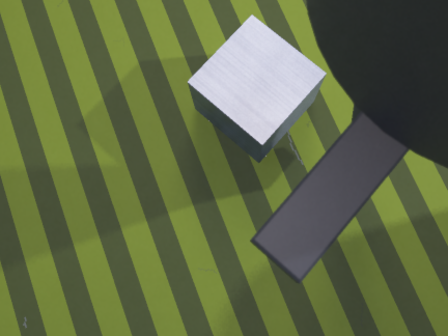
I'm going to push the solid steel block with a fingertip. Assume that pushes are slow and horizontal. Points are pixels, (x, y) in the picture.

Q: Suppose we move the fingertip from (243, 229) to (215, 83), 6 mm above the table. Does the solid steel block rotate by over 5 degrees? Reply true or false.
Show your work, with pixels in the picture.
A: In the picture, it goes mostly up.
The center of mass is at (255, 92). Projected to the push's height, it's at (254, 101).
The push's line passes left of the center of mass.
Pushing up, left of the center of mass, turns it clockwise.
Answer: true
